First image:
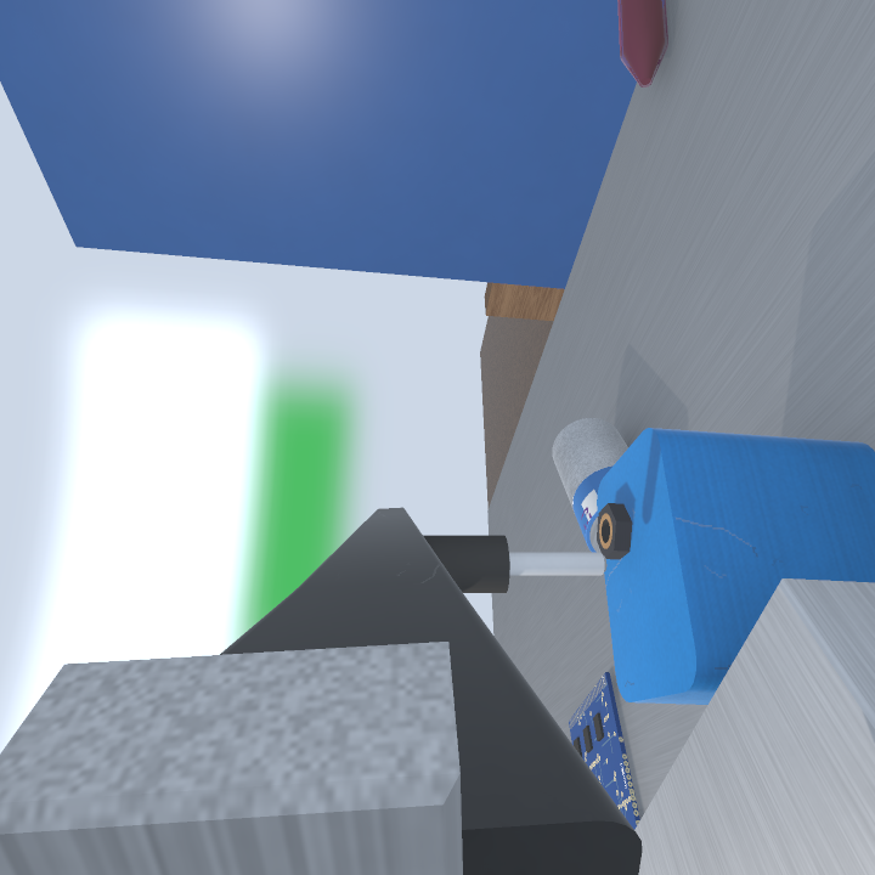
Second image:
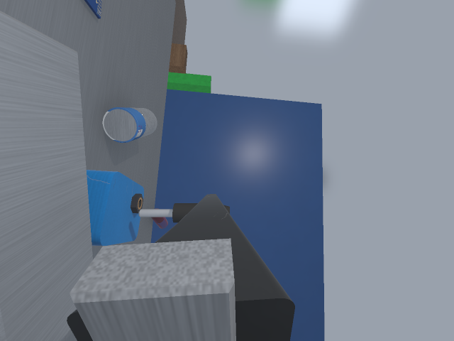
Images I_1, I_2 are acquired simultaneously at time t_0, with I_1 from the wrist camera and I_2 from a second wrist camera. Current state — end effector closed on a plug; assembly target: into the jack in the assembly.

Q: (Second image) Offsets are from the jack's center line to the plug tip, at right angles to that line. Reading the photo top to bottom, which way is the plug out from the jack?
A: Toward the bottom
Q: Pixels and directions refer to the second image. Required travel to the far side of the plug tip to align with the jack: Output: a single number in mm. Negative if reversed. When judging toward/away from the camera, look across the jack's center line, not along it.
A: 8.7
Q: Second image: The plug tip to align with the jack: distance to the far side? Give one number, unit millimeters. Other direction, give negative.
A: 8.7
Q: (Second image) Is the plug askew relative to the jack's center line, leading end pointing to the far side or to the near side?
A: far side
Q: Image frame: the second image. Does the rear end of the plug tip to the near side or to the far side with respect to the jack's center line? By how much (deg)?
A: 2° to the near side
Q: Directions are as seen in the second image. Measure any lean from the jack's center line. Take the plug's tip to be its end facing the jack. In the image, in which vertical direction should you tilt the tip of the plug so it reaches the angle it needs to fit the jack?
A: Up
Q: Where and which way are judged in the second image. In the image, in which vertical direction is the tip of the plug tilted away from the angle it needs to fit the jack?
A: Down
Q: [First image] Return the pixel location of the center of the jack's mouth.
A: (605,531)
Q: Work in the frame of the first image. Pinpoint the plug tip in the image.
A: (604,563)
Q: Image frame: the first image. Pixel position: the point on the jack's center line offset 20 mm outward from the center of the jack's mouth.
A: (505,525)
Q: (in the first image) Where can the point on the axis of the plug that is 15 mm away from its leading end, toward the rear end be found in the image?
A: (521,563)
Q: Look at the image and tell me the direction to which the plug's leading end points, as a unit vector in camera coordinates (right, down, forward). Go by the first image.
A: [1.00, 0.01, 0.05]
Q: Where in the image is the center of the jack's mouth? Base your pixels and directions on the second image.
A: (140,203)
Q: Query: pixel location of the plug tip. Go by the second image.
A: (139,213)
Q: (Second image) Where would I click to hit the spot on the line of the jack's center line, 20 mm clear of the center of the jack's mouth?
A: (175,205)
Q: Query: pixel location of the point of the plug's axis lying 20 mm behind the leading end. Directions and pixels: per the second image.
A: (178,212)
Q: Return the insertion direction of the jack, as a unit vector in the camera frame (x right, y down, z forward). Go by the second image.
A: [-0.99, -0.07, -0.07]
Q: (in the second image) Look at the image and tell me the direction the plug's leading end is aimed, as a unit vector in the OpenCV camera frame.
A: [-1.00, 0.00, -0.06]
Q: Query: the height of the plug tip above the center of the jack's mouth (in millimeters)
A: 3.4
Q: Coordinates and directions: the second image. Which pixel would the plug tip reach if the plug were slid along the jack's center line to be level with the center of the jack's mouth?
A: (132,212)
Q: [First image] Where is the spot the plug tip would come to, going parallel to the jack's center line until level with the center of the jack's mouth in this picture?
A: (622,564)
